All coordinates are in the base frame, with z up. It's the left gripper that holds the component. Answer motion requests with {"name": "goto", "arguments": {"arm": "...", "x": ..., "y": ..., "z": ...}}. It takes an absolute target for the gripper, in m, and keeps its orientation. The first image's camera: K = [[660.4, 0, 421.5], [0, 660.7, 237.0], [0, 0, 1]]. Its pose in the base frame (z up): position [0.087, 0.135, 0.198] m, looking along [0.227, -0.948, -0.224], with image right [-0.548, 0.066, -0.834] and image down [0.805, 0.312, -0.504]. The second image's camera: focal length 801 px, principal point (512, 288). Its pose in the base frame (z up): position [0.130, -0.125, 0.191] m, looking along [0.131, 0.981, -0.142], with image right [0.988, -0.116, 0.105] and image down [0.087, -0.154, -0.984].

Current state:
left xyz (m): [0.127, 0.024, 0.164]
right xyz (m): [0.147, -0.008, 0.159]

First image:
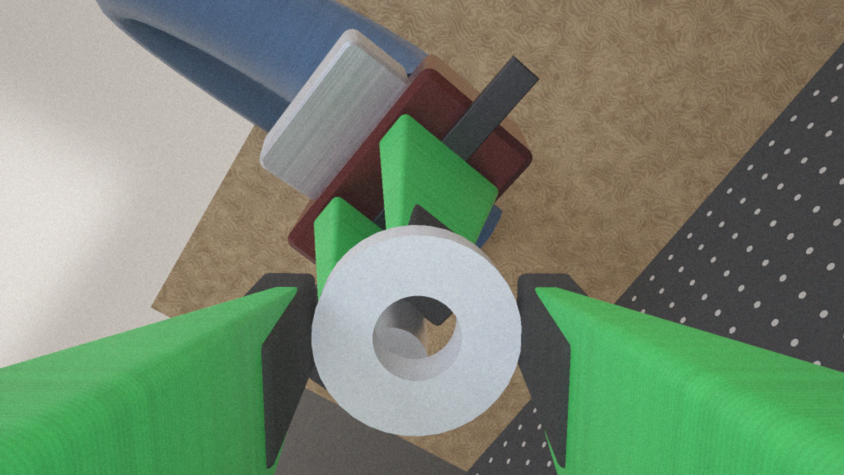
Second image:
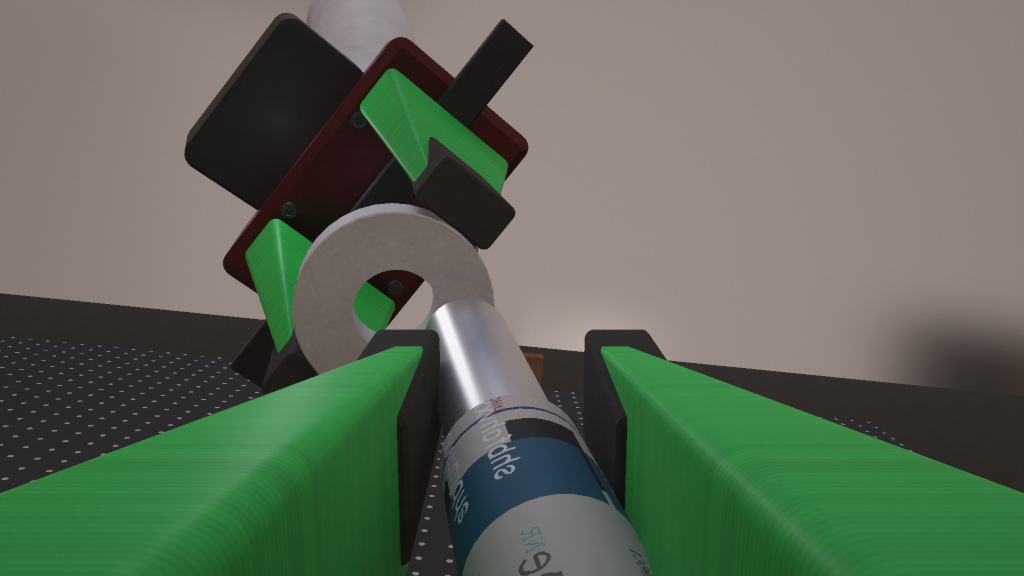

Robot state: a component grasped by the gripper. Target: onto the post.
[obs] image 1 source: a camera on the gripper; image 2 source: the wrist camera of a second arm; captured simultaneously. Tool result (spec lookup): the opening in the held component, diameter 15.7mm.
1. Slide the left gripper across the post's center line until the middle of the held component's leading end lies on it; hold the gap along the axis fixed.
{"name": "goto", "arguments": {"arm": "left", "x": 0.139, "y": 0.025, "z": 0.162}}
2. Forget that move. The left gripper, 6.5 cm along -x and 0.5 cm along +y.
{"name": "goto", "arguments": {"arm": "left", "x": 0.062, "y": 0.029, "z": 0.164}}
